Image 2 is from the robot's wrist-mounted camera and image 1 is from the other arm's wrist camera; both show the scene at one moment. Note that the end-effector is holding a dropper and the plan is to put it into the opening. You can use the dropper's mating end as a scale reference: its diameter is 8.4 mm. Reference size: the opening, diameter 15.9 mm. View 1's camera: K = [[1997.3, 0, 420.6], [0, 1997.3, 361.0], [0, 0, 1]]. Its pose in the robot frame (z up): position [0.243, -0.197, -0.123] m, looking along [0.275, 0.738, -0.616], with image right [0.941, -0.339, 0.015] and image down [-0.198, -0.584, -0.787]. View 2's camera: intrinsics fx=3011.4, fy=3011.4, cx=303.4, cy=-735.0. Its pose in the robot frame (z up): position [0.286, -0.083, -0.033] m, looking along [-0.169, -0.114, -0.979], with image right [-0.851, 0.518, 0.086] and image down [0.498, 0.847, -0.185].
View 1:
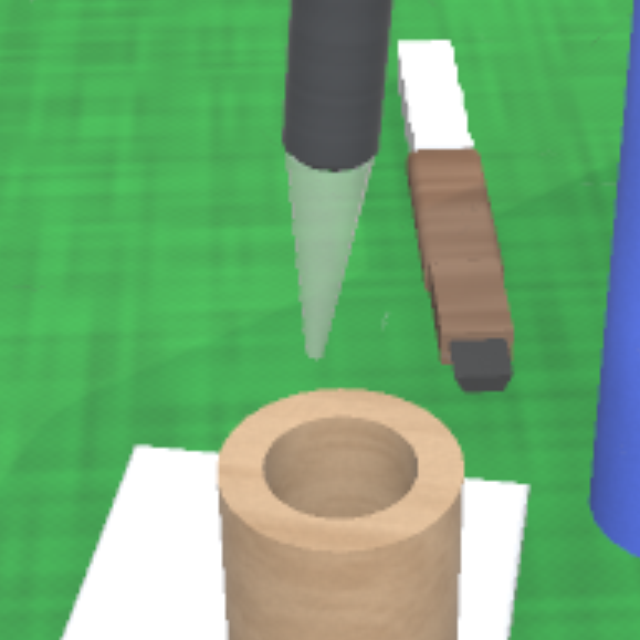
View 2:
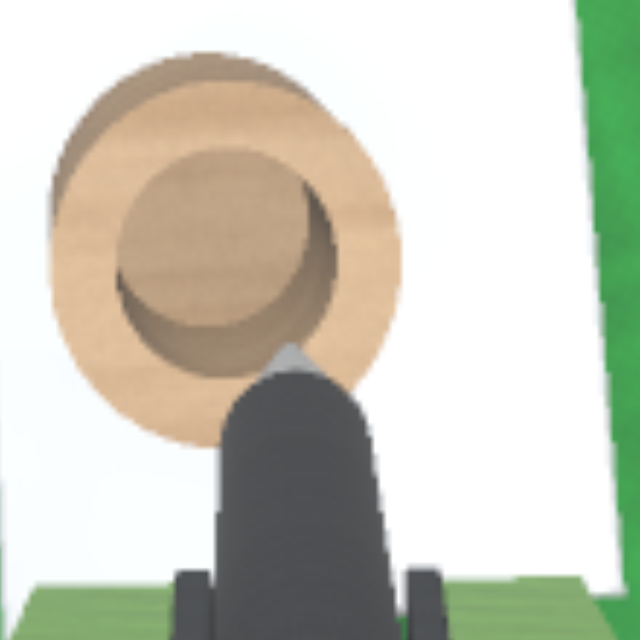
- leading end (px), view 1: (314, 354)
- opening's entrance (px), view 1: (340, 466)
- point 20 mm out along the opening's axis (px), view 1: (338, 308)
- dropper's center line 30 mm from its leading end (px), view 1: (334, 90)
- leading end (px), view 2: (290, 355)
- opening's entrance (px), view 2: (226, 262)
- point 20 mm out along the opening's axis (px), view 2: (245, 305)
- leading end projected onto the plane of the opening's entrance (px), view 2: (278, 331)
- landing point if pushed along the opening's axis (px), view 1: (316, 432)
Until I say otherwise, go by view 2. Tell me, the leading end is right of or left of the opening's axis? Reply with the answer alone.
right
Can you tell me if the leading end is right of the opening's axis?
yes
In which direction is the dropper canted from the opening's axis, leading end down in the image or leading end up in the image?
up
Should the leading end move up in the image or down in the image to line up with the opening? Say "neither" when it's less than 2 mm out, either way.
up
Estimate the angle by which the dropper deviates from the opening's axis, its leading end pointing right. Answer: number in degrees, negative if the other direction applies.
4
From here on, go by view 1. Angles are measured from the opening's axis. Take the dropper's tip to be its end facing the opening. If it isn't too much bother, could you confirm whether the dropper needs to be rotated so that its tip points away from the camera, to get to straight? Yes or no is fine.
Yes
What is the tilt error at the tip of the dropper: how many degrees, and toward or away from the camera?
2° toward the camera
